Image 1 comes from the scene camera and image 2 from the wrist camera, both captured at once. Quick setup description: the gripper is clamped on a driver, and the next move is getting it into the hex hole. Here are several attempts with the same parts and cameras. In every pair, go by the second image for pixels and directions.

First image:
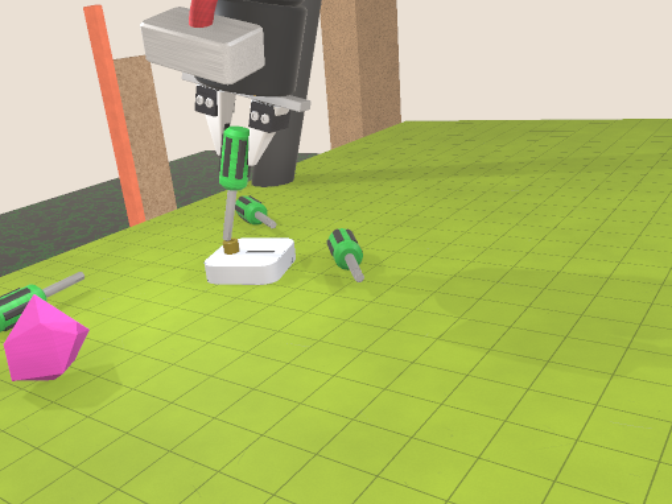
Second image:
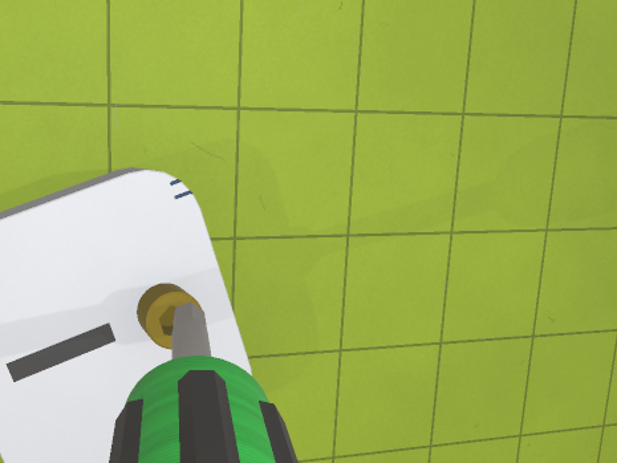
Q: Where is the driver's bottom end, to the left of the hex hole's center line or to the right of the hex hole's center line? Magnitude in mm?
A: 2.4 mm right

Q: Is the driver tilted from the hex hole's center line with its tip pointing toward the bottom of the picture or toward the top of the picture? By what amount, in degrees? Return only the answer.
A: 5° up

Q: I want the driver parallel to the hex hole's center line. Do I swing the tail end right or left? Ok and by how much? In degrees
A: 15° right
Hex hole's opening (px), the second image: (175, 321)
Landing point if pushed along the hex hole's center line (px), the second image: (187, 315)

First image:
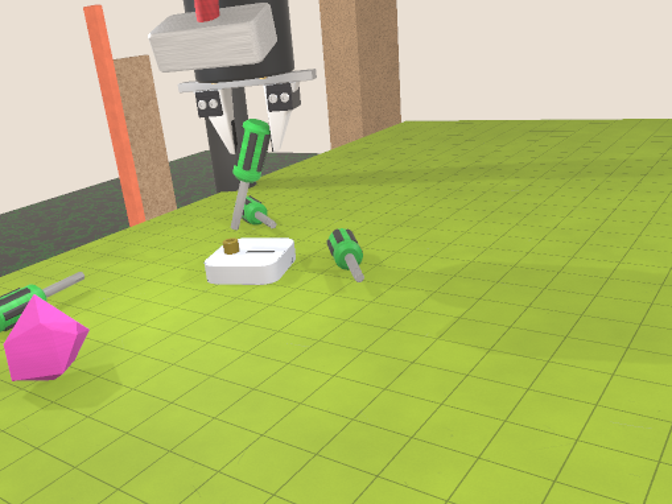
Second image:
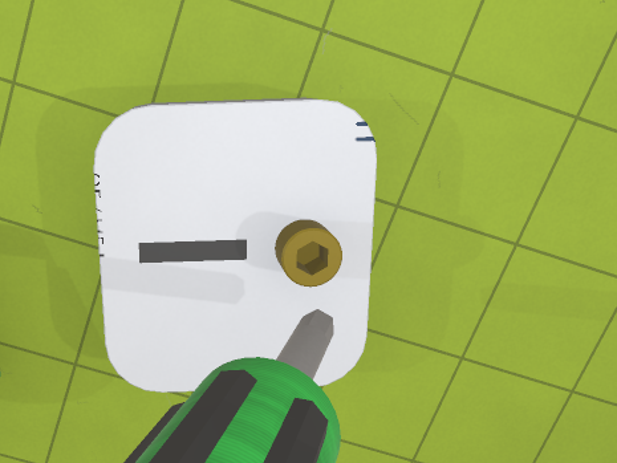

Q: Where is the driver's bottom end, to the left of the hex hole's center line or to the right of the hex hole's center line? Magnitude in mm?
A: 0.7 mm right

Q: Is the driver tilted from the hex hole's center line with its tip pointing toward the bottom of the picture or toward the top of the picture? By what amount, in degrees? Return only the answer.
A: 0°

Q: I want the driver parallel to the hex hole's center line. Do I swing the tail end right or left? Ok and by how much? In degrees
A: 22° right
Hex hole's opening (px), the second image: (312, 258)
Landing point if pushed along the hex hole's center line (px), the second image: (312, 314)

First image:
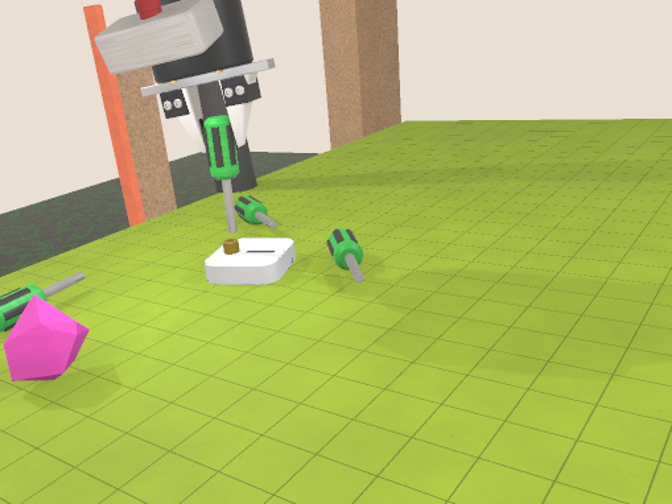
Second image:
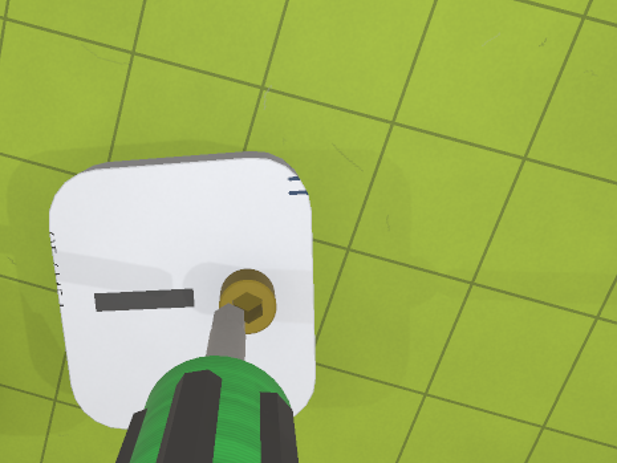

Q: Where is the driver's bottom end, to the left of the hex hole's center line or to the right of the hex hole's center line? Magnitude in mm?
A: 3.5 mm left

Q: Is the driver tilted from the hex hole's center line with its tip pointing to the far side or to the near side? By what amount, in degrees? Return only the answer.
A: 0°

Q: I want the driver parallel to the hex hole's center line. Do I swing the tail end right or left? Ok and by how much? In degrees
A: 1° right
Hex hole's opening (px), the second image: (247, 307)
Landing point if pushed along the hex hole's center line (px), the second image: (230, 307)

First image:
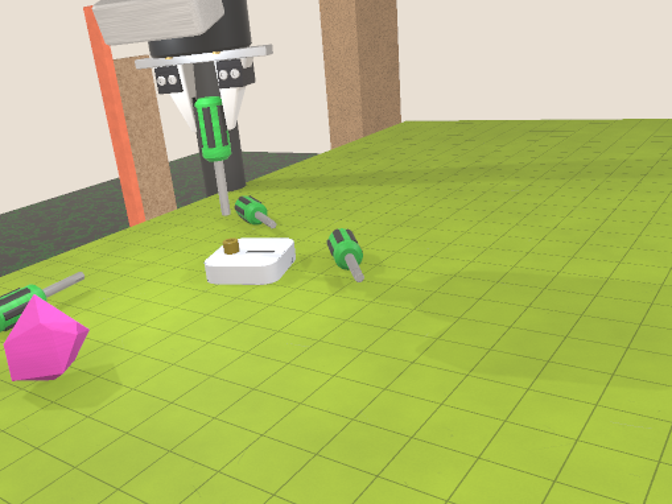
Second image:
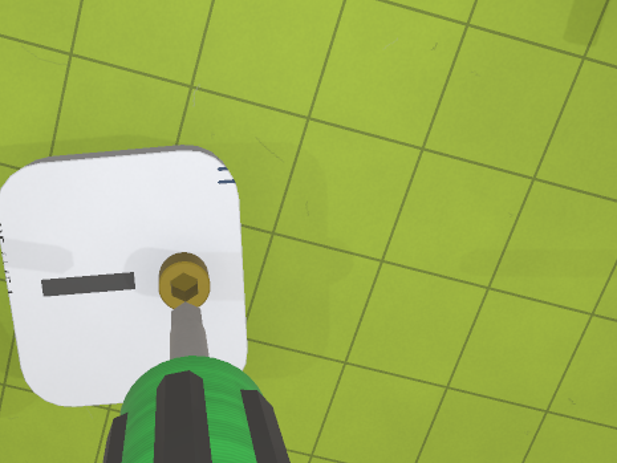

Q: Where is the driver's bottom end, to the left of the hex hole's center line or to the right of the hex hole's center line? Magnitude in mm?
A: 0.0 mm

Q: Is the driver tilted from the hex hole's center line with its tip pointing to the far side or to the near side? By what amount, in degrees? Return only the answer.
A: 0°

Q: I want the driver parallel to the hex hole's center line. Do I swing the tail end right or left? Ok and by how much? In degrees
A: 0°
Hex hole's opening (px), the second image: (184, 287)
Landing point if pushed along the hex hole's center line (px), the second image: (184, 287)

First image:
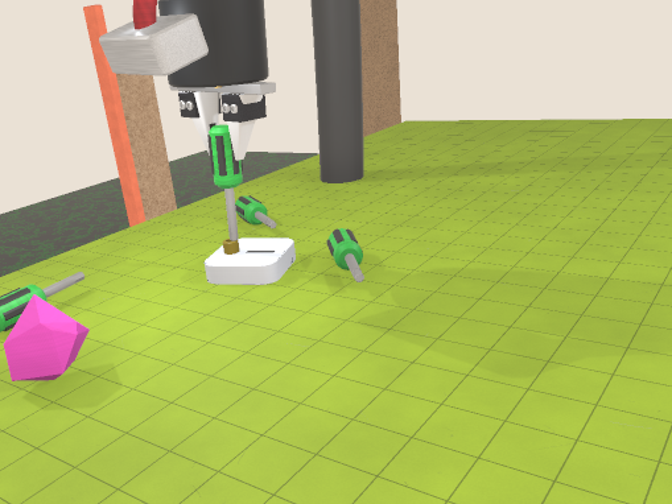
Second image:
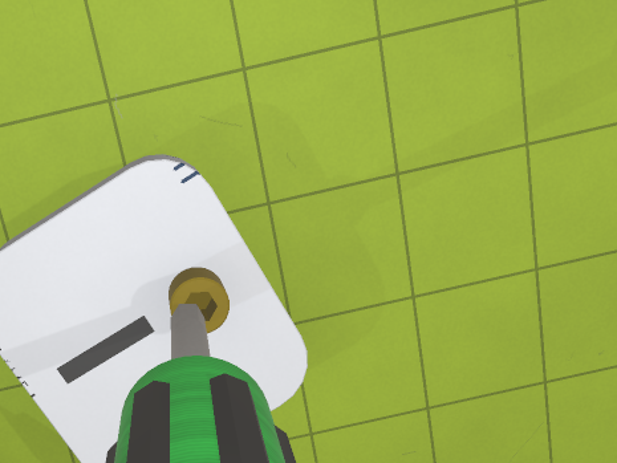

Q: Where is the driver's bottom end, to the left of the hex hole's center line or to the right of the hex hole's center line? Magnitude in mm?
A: 2.8 mm left

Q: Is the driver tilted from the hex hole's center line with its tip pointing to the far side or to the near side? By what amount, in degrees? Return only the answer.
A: 1° to the near side

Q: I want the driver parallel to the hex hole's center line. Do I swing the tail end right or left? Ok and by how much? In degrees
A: 3° right
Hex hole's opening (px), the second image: (200, 306)
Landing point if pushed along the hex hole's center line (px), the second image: (187, 316)

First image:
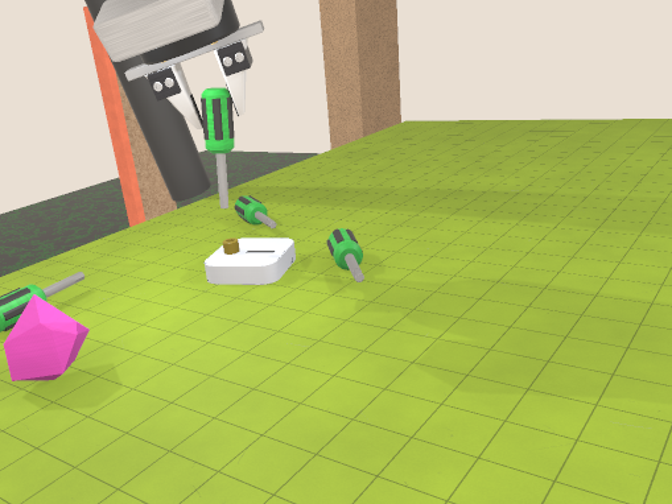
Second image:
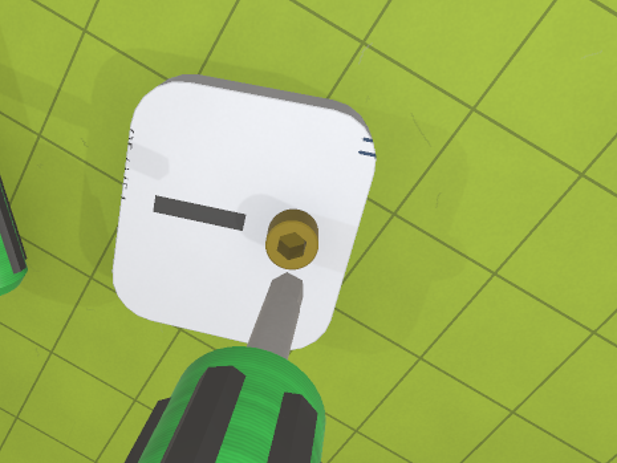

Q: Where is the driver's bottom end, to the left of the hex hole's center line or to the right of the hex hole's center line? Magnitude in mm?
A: 0.1 mm right

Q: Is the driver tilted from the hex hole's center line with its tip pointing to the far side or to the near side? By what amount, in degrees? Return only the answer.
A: 1° to the far side

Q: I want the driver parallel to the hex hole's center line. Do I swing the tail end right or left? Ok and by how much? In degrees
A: 5° right
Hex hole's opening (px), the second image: (291, 246)
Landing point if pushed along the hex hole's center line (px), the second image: (292, 241)
